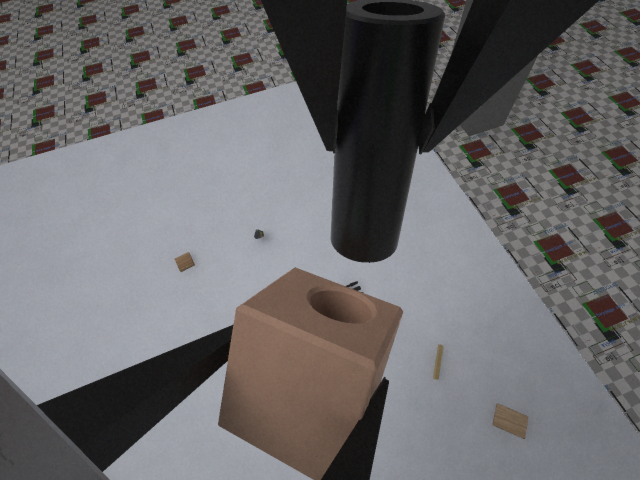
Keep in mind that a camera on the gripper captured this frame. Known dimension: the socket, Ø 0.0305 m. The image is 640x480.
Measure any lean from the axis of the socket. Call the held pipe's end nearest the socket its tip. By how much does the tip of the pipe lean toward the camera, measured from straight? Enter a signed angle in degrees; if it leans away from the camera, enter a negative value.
-24°
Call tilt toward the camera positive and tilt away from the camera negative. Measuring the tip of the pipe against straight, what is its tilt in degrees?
-24°
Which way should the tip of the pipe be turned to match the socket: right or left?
Left
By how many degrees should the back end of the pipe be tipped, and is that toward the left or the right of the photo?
6°, toward the right.
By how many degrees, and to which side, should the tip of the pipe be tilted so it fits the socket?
6° to the left
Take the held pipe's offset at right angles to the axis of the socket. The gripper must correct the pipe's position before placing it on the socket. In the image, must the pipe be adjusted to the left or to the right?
To the left
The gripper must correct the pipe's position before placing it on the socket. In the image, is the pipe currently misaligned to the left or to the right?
To the right
